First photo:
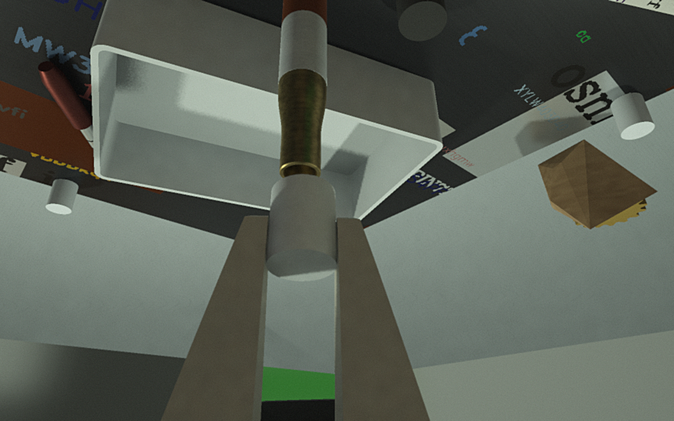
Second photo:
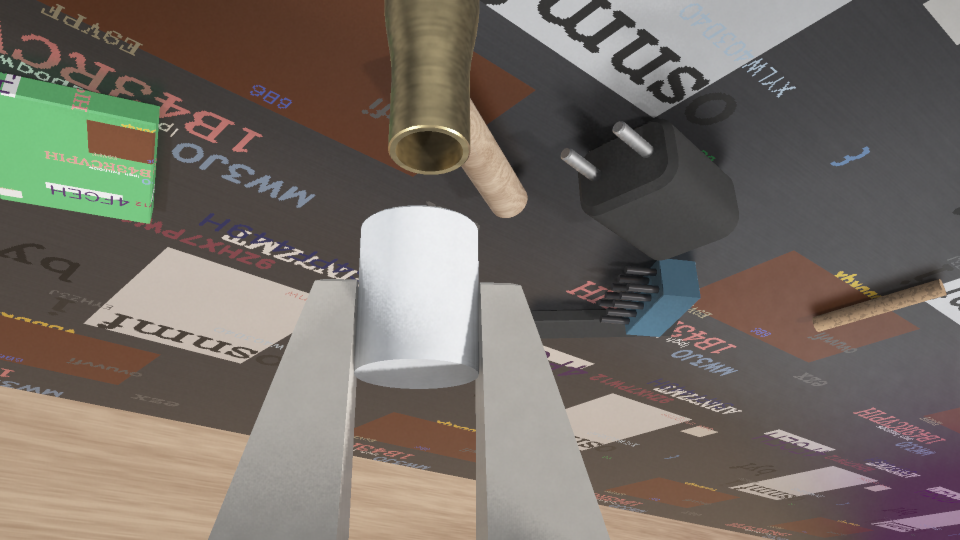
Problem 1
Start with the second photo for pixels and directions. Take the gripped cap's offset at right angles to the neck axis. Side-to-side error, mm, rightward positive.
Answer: -1.0 mm
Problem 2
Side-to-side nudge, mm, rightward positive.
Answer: 1.0 mm
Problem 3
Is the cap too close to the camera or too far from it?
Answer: Too far
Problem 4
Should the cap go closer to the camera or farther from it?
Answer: Closer
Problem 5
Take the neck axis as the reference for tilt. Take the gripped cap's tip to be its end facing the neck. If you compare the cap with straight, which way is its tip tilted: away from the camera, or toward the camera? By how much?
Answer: Toward the camera, 6.7 degrees
